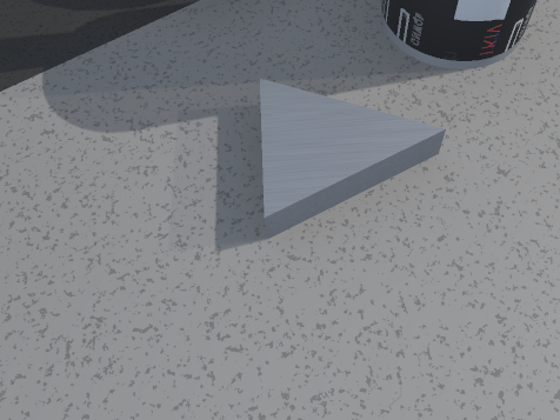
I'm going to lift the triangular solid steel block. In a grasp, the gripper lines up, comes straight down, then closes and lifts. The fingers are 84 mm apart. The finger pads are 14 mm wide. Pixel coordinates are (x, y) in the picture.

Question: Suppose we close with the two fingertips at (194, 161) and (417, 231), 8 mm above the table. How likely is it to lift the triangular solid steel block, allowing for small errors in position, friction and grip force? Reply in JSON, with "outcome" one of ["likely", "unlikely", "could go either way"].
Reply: {"outcome": "could go either way"}
